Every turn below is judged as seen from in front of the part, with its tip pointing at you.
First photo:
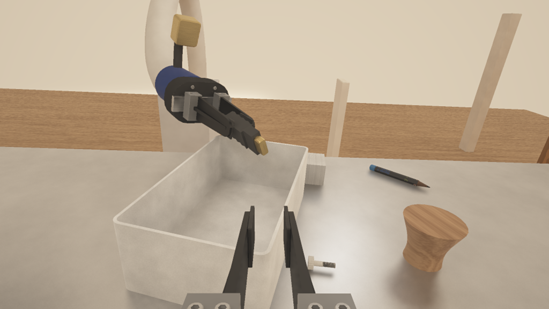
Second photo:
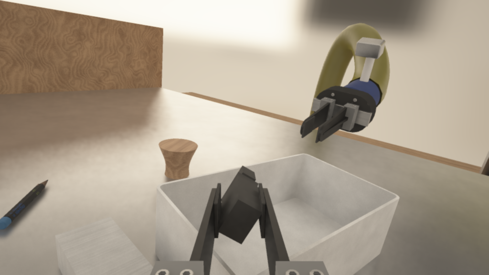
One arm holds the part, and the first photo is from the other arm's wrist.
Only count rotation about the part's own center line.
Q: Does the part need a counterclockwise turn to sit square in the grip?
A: No

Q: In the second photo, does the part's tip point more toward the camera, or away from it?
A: Away

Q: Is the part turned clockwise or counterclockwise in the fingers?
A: Counterclockwise
